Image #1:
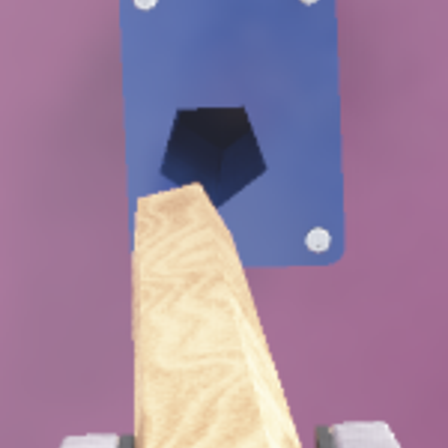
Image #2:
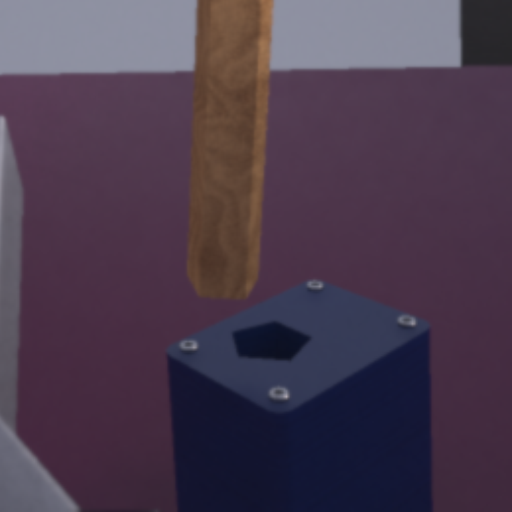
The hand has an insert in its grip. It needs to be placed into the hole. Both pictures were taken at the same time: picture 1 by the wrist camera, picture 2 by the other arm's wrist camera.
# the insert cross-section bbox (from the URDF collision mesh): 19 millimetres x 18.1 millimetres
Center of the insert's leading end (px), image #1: (178, 232)
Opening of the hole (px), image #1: (212, 153)
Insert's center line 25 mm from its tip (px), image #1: (185, 275)
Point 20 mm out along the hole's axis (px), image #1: (208, 179)
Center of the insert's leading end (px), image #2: (222, 282)
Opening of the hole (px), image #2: (269, 341)
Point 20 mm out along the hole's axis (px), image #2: (266, 271)
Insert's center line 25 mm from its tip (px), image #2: (226, 194)
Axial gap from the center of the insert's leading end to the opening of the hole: 18.4 mm
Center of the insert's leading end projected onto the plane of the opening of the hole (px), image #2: (226, 347)
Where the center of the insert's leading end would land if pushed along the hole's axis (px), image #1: (184, 205)
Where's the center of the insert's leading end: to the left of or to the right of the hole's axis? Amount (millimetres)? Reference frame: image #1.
5.7 mm left
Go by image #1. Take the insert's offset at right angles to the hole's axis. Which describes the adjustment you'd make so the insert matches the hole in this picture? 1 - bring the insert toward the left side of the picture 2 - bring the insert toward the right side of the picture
2
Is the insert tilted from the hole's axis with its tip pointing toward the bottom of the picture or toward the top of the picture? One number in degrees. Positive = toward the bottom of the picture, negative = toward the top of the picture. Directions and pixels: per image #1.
1
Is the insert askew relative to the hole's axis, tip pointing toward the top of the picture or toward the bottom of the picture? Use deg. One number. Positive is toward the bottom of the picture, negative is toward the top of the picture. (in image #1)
1
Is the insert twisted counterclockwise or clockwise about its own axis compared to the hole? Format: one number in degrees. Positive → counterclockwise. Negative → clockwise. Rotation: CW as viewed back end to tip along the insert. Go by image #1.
11
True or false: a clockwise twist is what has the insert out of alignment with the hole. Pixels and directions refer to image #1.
False
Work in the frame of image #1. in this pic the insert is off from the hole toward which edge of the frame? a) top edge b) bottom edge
b
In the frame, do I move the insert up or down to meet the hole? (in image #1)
up
